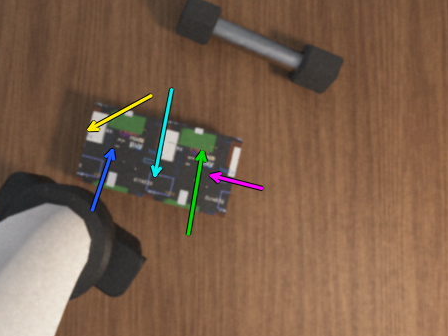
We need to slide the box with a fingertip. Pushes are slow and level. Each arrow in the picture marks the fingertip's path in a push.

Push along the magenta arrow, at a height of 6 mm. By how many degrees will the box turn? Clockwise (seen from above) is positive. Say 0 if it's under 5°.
0
